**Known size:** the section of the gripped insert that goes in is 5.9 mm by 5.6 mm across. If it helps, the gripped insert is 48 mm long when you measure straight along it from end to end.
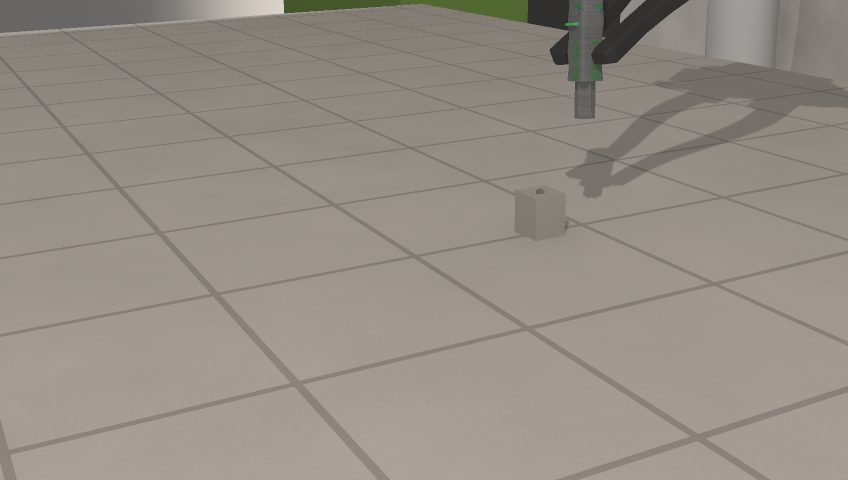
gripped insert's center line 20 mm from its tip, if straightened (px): (587,48)
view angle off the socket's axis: 74°
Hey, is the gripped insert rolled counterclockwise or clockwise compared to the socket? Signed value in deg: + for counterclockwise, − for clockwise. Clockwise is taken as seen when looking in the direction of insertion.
-5
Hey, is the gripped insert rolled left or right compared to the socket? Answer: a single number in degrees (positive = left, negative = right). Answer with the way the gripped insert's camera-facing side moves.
5
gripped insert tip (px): (584,118)
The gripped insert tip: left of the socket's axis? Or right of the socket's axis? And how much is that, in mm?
12.0 mm right
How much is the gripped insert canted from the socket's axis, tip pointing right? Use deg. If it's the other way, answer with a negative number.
1
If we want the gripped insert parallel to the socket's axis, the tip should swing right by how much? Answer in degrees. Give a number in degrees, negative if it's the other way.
-1
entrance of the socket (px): (540,191)
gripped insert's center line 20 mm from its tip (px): (585,47)
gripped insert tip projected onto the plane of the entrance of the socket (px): (581,189)
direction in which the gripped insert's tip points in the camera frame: [0.02, 0.98, 0.17]
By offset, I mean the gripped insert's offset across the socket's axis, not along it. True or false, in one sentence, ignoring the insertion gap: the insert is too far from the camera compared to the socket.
True, it is too far from the camera.
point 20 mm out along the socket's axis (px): (542,124)
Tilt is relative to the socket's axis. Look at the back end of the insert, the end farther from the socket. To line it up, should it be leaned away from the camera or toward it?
Toward it
